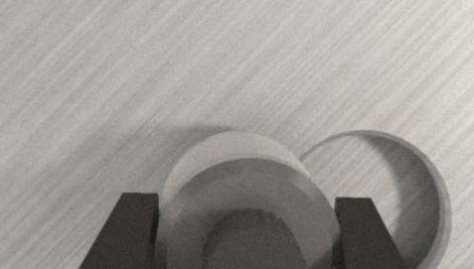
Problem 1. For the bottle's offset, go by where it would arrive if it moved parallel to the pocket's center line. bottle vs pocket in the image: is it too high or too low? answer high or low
high
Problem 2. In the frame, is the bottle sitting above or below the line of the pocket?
Above
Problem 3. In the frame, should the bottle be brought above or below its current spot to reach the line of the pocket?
Below
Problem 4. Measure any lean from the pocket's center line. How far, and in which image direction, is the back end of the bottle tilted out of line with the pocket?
4° to the right
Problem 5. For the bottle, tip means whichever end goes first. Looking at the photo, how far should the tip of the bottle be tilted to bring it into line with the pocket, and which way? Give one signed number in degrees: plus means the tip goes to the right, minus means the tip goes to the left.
4°
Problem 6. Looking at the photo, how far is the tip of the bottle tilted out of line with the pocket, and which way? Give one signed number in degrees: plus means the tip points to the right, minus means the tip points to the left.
-4°
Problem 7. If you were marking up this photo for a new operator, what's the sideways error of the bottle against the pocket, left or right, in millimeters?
Left, 26.5 mm
